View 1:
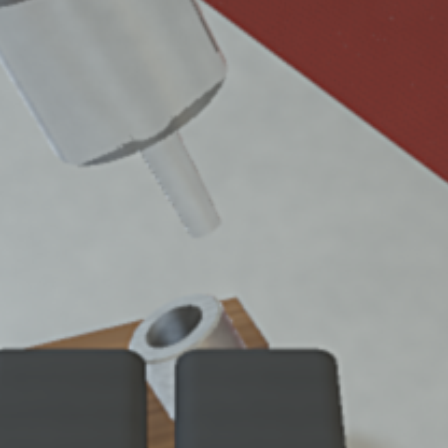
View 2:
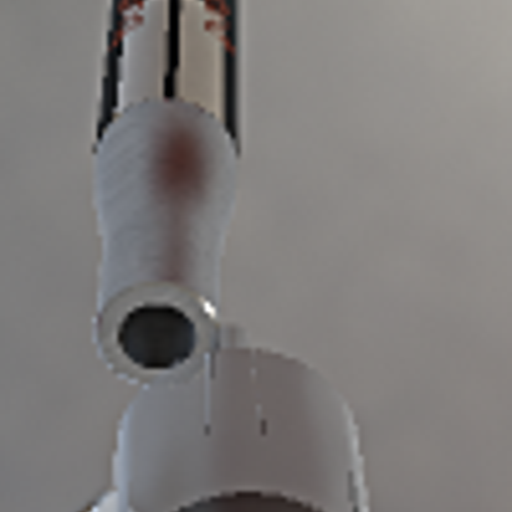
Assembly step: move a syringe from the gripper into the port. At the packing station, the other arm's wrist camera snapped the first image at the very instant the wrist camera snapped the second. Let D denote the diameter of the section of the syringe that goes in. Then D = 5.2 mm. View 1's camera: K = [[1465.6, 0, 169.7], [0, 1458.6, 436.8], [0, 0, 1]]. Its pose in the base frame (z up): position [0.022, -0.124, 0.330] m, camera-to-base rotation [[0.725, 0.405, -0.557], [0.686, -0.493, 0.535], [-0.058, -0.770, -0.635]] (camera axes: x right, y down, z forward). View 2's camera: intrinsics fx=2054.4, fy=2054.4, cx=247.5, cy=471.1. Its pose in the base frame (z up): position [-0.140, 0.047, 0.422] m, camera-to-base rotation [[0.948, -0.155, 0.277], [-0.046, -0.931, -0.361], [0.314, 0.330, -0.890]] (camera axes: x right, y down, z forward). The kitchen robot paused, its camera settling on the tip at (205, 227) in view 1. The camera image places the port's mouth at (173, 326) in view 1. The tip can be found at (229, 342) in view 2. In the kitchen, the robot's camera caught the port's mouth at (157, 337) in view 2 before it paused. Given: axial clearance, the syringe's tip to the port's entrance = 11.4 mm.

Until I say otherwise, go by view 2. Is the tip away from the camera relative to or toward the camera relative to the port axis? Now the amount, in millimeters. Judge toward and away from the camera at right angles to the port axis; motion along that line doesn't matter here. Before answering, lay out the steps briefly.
View 2: tip at (229, 342), port at (157, 337)
View 1: tip at (205, 227), port at (173, 326)
Let g be the gap along the axis, d the offset away from view 2's camera, and s the offset to the right in view 2
s ≈ 7.3 mm
In view 2 it looks 0.1 mm out along the axis: 0.54 g + 0.84 d - 0.03 s = 0.1
In view 1 it looks 8.2 mm out along the axis: 0.87 g - 0.23 d - 0.44 s = 8.2
Solving: g = 11.3 mm, d = -6.9 mm
So: toward, 6.9 mm
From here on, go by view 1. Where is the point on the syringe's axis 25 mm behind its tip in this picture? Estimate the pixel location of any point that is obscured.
(110, 53)
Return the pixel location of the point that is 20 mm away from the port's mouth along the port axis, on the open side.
(97, 203)
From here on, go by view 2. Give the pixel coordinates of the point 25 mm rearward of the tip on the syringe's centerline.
(240, 495)
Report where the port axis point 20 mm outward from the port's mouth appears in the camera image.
(151, 449)
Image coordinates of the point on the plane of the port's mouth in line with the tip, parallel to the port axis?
(229, 281)
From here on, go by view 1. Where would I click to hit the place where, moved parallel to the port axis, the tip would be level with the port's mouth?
(245, 297)
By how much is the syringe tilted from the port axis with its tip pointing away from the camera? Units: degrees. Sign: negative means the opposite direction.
2
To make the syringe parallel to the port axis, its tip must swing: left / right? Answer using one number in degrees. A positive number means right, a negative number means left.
1
